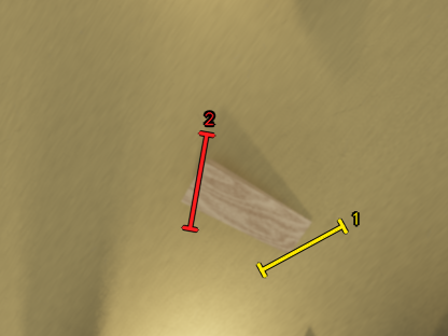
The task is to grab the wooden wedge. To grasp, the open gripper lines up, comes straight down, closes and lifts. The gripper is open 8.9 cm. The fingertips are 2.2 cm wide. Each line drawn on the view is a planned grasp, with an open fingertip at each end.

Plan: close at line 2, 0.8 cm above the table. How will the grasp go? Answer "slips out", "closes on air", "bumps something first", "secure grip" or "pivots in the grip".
secure grip
